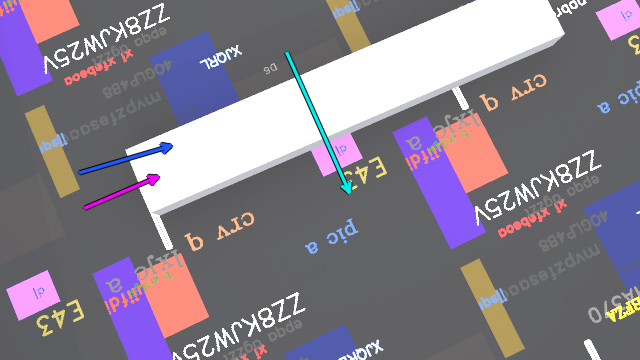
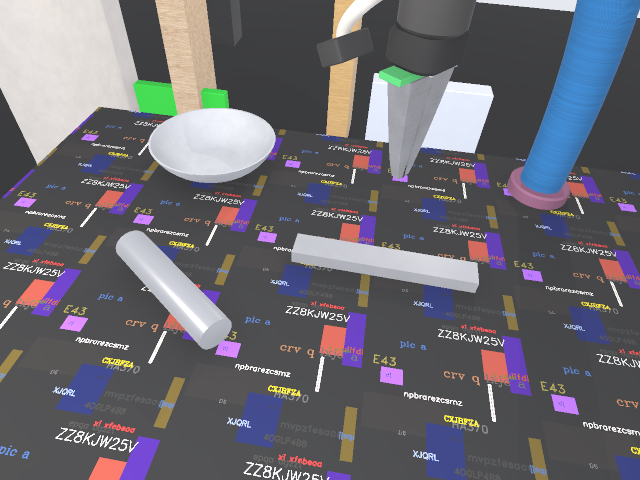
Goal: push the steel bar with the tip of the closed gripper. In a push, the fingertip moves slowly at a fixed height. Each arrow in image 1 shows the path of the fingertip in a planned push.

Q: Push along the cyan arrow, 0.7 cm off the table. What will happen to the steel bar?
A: It slides, and turns counterclockwise by about 35° (seen from above).
